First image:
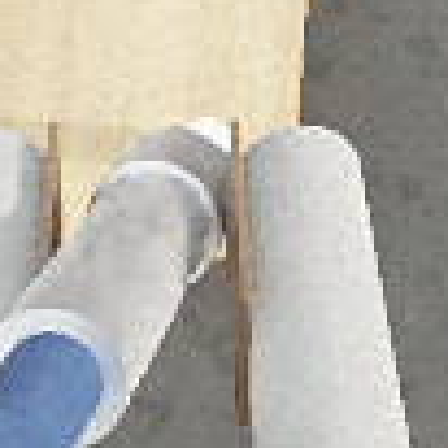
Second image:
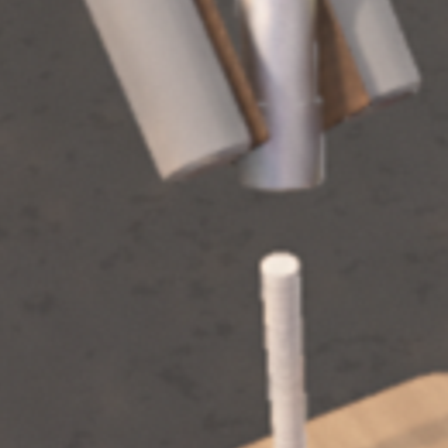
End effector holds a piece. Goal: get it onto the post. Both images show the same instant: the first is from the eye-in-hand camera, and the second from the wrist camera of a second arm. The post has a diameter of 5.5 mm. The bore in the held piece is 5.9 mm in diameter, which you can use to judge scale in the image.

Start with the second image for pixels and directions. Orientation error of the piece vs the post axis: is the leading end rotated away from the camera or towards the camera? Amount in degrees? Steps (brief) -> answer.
If it were straight, the piece would be seen about 56° from end-on
It's seen about 78° from end-on
Its back end leans 78 - 56 = 22° away from the camera, so its leading end points towards the camera
=> towards, 22°

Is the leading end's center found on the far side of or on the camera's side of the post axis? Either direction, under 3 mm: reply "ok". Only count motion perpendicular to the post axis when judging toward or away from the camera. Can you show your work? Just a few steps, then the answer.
Leading end at [279, 181], post at [280, 264]
Gap along the axis ≈ 11.2 mm
Pushed straight on, it lands at [282, 241]
Its miss has a component of 23.5 px away from the camera
Scale that way ≈ 3.83 px/mm
Offset = 23.5 / 3.83 = 6.1 mm
=> far side

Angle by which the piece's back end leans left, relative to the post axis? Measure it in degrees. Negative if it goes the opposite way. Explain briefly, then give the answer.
Leading end at [279, 181]
20 mm back along its center line: [277, 47]
If it were straight, that would be at [273, 63]
The difference has a component of 4.8 px right
At about 7.0 px/mm, that's 4.8 / 7.0 = 0.7 mm
Its back end leans asin(0.7 / 20) = 2° that way, so its leading end points left
=> -2
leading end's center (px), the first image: [178, 187]
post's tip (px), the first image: [208, 142]
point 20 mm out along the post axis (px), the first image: [216, 136]
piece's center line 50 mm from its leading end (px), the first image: [42, 396]
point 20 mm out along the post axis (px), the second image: [274, 154]
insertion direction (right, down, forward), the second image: [-0.03, 0.75, 0.66]
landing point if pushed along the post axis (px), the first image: [176, 187]
